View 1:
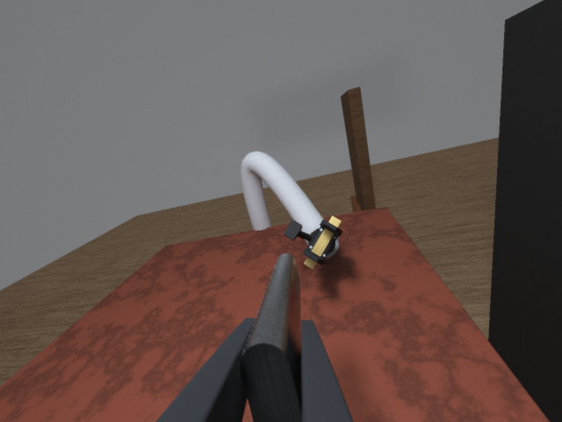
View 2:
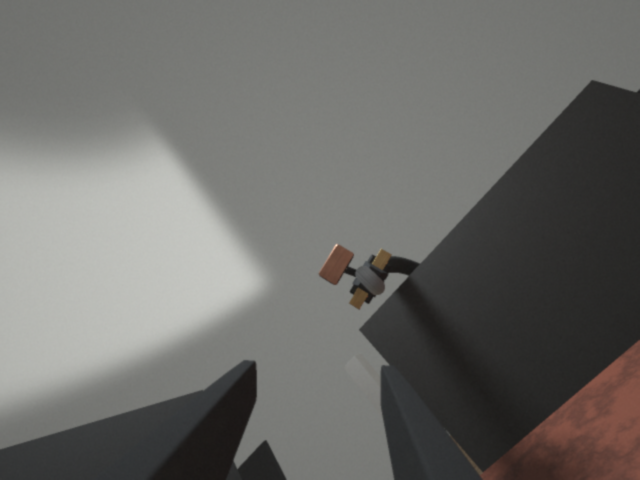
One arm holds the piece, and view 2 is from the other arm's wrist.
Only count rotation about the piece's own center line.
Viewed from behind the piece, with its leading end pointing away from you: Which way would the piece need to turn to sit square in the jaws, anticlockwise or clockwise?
clockwise

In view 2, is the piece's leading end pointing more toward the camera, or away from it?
toward

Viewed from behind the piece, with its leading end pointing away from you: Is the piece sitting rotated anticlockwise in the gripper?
yes
